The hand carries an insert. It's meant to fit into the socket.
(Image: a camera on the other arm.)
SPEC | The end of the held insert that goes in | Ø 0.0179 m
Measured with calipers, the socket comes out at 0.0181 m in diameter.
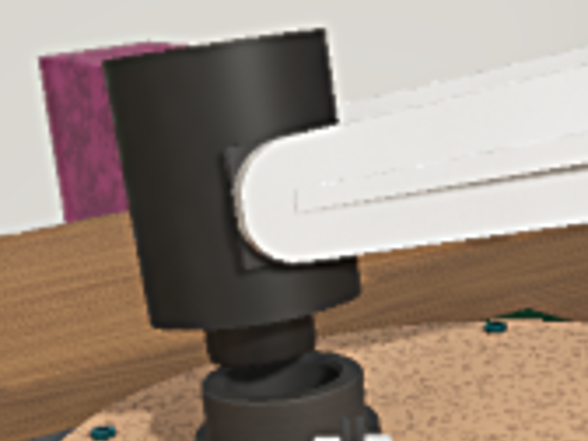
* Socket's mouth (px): (281, 374)
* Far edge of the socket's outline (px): (279, 357)
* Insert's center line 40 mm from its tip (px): (222, 100)
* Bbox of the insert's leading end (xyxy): [211, 341, 315, 367]
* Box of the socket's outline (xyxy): [224, 357, 337, 393]
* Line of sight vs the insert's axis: 79 degrees
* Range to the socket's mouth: 22.2 cm
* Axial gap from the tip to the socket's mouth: 1.8 mm
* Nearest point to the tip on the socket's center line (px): (280, 363)
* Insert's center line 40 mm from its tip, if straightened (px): (234, 100)
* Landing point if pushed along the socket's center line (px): (264, 364)
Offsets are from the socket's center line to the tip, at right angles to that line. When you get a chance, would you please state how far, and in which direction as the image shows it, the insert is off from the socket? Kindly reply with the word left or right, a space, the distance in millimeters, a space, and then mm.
left 2.4 mm
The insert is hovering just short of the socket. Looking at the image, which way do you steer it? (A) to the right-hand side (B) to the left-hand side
A
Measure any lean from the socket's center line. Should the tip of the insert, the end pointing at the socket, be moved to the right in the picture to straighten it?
No
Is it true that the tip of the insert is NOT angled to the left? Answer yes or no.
yes
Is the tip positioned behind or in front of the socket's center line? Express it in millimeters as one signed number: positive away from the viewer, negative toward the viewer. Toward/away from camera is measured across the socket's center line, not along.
+6.1
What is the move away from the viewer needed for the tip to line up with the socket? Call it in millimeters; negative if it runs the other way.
-6.1
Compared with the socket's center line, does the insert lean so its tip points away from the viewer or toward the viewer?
Toward
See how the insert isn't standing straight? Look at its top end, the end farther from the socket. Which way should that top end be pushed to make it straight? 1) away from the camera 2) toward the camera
2
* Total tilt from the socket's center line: 6 degrees
